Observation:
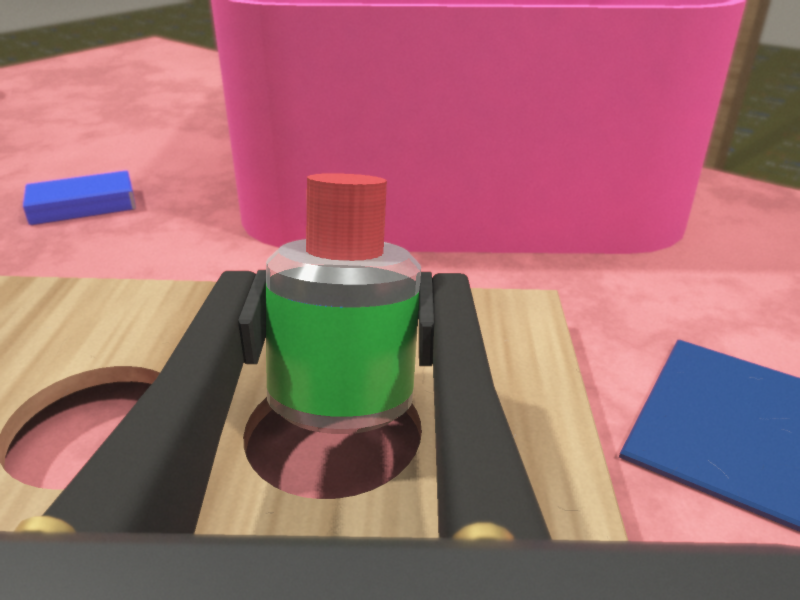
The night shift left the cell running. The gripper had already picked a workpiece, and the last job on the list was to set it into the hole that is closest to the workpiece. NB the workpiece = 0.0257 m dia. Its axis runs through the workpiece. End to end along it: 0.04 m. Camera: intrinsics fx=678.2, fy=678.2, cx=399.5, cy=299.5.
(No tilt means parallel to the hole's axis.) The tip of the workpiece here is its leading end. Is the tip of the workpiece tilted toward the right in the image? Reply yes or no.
no
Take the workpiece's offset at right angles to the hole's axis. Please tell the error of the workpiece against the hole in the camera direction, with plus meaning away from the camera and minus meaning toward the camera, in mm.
+1.3 mm
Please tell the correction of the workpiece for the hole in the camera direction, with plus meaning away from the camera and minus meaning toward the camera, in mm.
-1.3 mm
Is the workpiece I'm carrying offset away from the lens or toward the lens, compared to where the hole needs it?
It's offset away from the lens.
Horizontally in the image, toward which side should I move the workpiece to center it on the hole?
The left.
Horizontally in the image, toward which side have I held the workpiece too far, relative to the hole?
The right.
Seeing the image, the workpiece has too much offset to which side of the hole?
The right
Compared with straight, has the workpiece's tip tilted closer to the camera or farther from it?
Closer to the camera.
